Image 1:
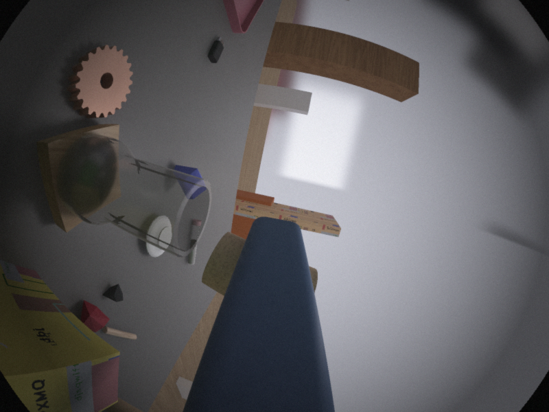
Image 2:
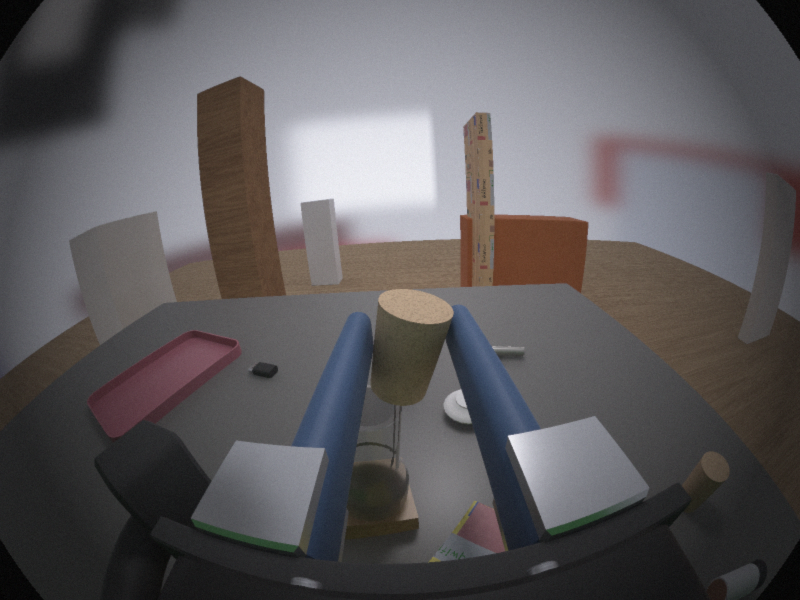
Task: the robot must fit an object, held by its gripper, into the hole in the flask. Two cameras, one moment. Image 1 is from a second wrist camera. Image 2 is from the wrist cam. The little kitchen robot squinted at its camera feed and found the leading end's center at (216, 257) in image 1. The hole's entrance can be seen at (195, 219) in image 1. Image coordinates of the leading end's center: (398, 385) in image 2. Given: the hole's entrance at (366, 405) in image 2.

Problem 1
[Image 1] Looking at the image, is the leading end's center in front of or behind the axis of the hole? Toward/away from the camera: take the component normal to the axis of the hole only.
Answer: behind

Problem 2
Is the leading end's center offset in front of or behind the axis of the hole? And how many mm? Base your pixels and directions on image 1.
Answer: 9.5 mm behind

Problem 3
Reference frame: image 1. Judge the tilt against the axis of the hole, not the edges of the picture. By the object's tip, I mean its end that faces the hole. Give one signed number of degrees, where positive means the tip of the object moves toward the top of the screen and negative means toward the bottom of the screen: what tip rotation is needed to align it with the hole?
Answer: -8

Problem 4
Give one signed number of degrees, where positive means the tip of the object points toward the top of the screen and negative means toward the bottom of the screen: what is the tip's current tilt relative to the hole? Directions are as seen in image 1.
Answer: 8

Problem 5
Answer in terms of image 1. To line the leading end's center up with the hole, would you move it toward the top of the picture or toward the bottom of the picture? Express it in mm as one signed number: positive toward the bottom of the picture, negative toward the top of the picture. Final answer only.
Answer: -13.4

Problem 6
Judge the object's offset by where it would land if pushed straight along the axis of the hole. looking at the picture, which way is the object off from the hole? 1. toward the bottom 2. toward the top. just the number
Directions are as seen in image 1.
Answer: 1

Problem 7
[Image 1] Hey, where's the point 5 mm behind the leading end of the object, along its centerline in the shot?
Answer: (225, 262)

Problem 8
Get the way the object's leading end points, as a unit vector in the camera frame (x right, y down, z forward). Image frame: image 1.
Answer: [-0.90, -0.43, 0.03]

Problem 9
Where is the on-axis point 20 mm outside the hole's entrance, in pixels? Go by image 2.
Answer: (365, 374)

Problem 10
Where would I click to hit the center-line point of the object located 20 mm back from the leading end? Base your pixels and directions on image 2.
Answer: (405, 353)

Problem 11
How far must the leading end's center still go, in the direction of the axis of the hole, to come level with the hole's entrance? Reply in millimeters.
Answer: 13.3 mm

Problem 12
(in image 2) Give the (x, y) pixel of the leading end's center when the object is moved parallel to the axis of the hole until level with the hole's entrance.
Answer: (397, 405)

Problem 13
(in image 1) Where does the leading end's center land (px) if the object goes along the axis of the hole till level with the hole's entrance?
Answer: (192, 248)

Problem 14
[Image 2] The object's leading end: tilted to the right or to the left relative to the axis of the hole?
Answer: left

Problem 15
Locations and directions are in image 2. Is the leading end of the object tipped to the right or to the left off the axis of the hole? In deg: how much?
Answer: 7° left
